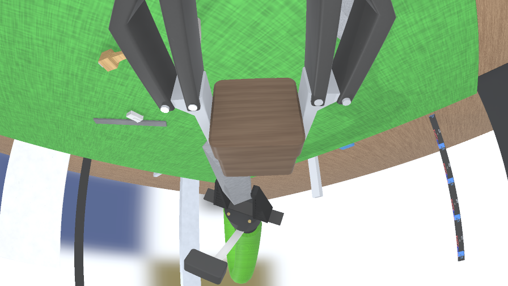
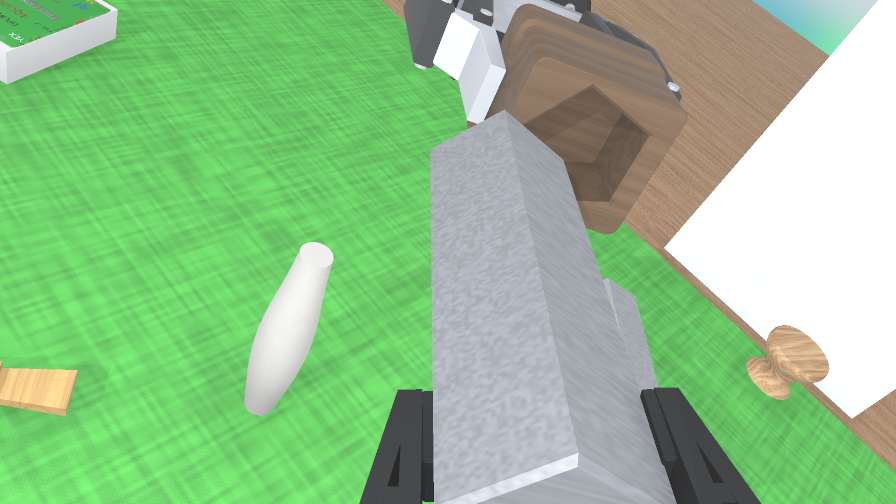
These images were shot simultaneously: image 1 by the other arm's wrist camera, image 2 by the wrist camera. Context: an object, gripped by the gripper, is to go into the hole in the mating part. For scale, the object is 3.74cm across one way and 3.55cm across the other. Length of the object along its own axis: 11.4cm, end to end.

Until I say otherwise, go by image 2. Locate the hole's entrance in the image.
(579, 154)

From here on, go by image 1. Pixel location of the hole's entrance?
(256, 146)

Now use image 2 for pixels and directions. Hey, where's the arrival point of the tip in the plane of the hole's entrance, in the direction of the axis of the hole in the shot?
(491, 154)

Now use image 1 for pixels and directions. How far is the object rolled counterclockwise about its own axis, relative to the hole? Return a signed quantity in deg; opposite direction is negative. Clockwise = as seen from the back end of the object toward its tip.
-3

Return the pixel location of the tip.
(225, 144)

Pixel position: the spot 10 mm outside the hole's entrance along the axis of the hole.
(257, 153)

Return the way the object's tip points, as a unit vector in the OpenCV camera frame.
[-0.03, -0.51, -0.86]

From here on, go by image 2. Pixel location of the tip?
(493, 171)

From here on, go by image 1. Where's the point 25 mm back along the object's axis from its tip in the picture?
(229, 158)

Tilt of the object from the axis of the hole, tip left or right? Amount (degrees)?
0°

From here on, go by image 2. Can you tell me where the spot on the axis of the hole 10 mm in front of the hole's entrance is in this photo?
(585, 170)

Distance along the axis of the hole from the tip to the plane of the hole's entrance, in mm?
10 mm

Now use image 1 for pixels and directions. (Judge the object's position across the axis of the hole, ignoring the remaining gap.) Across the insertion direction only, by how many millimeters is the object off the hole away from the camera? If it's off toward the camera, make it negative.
+12 mm

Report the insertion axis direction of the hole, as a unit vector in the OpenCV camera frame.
[-0.02, -0.51, -0.86]

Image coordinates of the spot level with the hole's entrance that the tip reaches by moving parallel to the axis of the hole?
(224, 137)

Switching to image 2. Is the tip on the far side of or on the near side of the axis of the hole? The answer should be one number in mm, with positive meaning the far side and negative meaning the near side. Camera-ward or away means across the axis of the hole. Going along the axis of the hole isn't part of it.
-8
